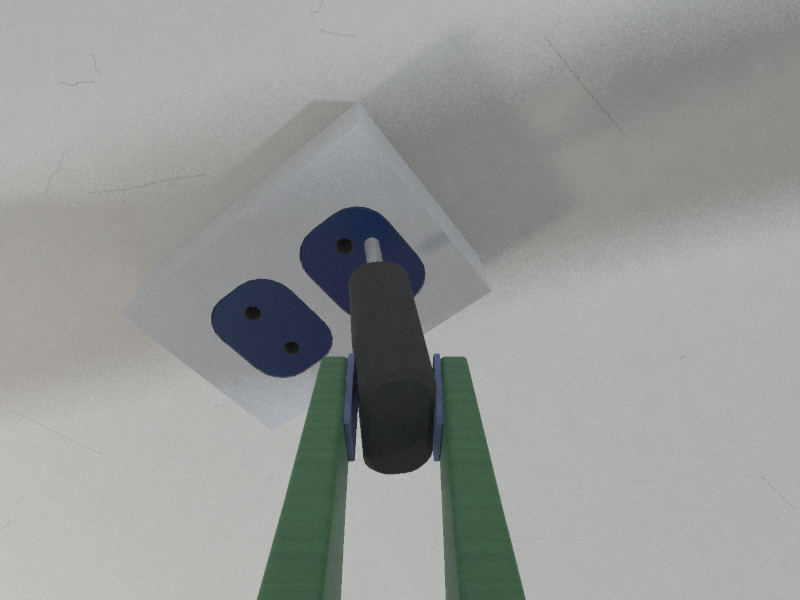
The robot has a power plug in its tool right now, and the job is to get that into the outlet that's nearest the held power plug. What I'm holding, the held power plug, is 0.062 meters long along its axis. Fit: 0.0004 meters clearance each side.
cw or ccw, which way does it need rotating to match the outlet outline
ccw
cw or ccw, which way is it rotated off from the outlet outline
cw
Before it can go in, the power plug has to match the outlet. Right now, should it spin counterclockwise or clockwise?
counterclockwise
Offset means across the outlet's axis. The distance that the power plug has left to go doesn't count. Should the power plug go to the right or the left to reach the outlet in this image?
The left
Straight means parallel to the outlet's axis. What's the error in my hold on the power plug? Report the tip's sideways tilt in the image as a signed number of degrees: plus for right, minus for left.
-4°
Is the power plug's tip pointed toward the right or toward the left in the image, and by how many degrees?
Toward the left, 4°
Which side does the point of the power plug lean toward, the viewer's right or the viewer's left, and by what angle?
The viewer's left, 4°
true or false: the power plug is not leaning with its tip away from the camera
true
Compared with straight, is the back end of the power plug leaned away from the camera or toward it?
Away from the camera
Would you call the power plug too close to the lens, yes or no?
Yes
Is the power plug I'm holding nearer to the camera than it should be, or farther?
It's nearer than it should be.
